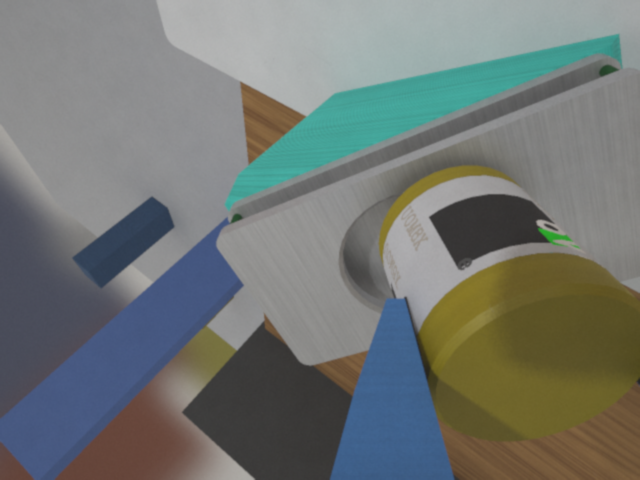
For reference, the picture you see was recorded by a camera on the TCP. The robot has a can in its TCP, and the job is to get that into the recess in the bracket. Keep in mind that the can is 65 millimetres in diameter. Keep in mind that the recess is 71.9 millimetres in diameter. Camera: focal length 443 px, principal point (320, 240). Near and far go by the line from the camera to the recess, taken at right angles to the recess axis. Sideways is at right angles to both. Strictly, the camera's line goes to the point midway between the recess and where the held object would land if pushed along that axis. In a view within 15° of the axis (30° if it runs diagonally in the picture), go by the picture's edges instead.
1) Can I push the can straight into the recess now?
Not yet. Swing the can's back end 8 degrees left, pivoting on its leading end. Move the can 16.8 mm left and 14.4 mm to the far side. Then slide it straight in.

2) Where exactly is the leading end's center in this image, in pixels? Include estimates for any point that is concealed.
(452, 233)

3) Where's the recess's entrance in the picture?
(419, 261)

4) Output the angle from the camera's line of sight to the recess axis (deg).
38 degrees

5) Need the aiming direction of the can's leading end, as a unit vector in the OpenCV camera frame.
[-0.08, -0.54, 0.84]

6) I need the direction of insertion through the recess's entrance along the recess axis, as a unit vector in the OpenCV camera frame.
[0.06, -0.57, 0.82]

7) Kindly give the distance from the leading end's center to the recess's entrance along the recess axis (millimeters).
5.2 mm

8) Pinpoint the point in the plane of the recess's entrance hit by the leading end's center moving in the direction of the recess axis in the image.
(450, 227)

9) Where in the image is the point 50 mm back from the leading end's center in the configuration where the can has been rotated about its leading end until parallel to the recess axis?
(480, 315)

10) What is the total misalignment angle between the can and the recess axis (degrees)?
8 degrees
